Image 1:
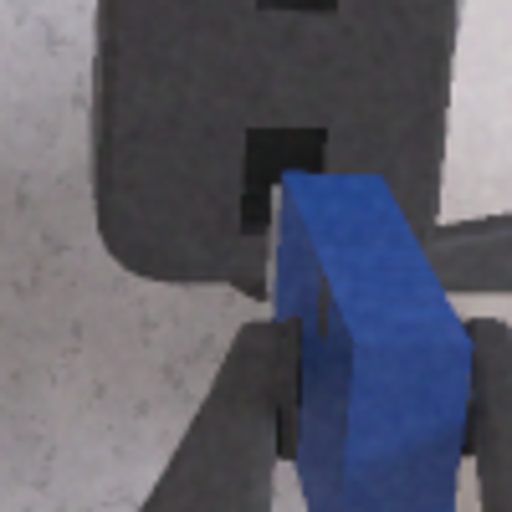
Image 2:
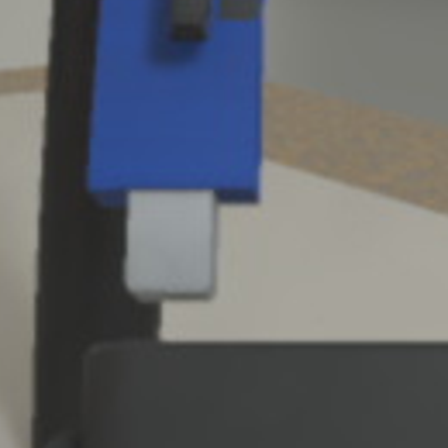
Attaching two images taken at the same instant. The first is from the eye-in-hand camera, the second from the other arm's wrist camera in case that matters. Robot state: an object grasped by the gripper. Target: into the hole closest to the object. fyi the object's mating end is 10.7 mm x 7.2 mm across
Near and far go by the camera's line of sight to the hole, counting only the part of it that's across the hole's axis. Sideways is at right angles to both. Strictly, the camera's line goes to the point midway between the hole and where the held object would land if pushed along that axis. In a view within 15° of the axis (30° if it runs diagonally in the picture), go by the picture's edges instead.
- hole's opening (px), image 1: (283, 182)
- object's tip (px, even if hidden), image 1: (303, 233)
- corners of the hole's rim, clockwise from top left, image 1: (246, 126), (327, 129), (318, 237), (239, 236)
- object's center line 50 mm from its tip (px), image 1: (397, 458)
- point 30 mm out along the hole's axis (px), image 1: (330, 292)
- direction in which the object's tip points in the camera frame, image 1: [-0.18, -0.24, 0.95]
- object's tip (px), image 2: (171, 296)
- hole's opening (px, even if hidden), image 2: (192, 357)
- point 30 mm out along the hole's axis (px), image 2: (199, 130)
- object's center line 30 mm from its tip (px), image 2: (180, 73)
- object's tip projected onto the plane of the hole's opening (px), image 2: (170, 355)
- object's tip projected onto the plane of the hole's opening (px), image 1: (292, 208)

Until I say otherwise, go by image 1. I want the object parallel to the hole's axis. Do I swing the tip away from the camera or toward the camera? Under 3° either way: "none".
none

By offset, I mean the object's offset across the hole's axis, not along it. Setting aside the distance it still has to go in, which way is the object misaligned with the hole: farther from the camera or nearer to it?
Farther

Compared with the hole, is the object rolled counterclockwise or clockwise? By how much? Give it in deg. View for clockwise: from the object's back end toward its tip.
0°
